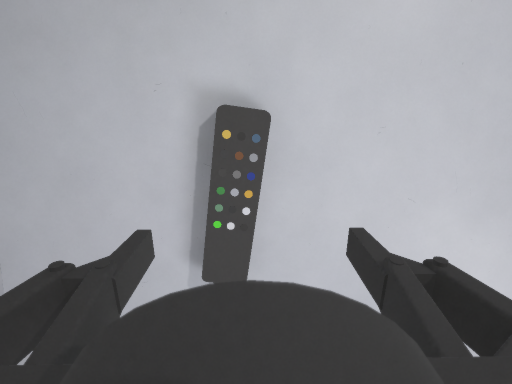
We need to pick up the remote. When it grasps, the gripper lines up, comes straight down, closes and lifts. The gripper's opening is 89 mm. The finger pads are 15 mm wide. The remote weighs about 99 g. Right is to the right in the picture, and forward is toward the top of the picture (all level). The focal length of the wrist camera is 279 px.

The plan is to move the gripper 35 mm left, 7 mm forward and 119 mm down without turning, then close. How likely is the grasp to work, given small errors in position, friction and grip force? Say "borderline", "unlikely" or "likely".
unlikely

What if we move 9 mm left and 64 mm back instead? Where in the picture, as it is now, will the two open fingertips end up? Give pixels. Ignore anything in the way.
[149, 350] and [317, 347]

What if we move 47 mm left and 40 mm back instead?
[67, 315] and [246, 313]

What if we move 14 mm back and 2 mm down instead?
[158, 267] and [342, 265]

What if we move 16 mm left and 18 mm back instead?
[123, 277] and [310, 274]
